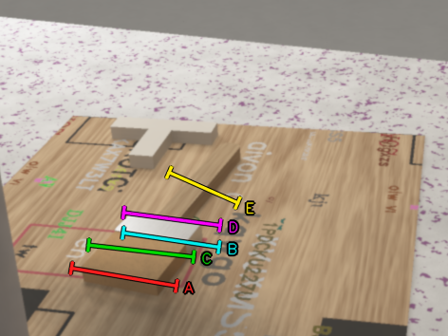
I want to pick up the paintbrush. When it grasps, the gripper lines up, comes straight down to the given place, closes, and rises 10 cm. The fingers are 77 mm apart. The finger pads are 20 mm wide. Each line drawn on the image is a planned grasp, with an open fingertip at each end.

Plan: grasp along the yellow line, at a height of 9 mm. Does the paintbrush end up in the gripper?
Yes
